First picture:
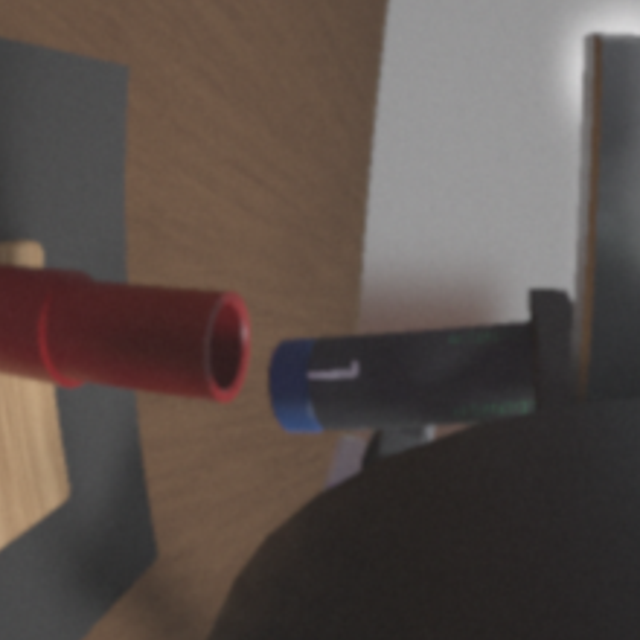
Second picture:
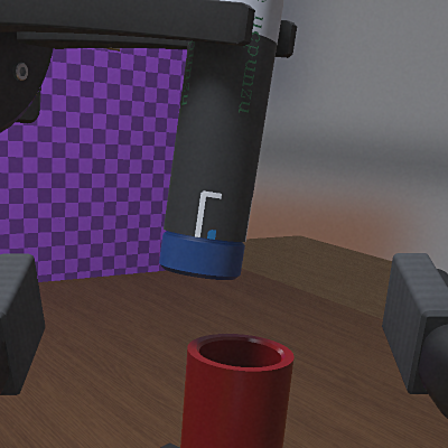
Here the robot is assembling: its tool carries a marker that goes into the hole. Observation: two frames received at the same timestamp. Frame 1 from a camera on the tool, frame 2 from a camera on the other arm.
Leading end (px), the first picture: (284, 385)
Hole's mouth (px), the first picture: (229, 347)
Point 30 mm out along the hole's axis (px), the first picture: (359, 358)
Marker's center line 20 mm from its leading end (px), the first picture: (379, 381)
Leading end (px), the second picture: (199, 273)
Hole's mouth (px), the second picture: (240, 351)
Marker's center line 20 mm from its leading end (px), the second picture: (212, 184)
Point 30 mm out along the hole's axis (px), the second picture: (253, 222)
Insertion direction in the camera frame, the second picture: [-0.08, 0.94, 0.32]
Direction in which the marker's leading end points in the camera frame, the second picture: [-0.15, 0.97, 0.21]
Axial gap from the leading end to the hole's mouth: 17 mm
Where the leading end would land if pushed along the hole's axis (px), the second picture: (194, 342)
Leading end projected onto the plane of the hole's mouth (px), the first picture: (209, 377)

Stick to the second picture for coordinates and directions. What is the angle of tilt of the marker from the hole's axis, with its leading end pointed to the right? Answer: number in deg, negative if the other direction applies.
-4

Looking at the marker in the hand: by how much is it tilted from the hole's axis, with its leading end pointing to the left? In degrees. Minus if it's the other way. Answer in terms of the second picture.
+4

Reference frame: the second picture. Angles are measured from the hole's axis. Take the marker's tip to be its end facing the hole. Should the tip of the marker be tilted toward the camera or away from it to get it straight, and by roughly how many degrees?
Away from the camera, 7°

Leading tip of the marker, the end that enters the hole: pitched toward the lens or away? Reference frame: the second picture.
Toward the lens

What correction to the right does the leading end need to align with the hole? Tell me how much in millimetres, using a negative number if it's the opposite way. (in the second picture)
+11

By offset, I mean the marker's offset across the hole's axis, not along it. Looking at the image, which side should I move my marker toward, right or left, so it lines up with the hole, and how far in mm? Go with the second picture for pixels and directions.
Right, 11 mm

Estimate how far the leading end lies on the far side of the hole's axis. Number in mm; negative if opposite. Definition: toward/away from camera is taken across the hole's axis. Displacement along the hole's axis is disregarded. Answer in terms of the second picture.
+3

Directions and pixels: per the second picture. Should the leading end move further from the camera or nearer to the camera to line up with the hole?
Nearer
